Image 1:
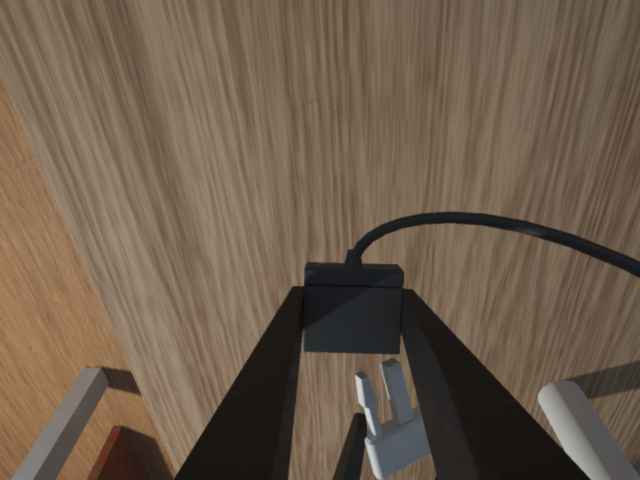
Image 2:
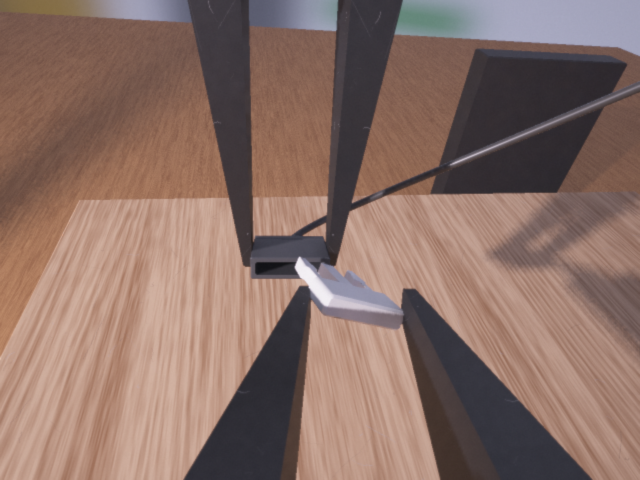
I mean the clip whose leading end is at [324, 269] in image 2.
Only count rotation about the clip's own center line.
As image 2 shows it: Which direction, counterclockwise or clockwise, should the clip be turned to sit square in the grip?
counterclockwise
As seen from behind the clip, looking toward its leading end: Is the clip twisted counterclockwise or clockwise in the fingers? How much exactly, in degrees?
clockwise, 23°
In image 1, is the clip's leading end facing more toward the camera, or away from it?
toward
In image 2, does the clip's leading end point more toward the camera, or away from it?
away
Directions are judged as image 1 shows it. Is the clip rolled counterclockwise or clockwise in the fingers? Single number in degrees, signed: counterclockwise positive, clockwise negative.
23
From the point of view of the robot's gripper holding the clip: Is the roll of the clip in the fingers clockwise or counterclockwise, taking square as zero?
clockwise
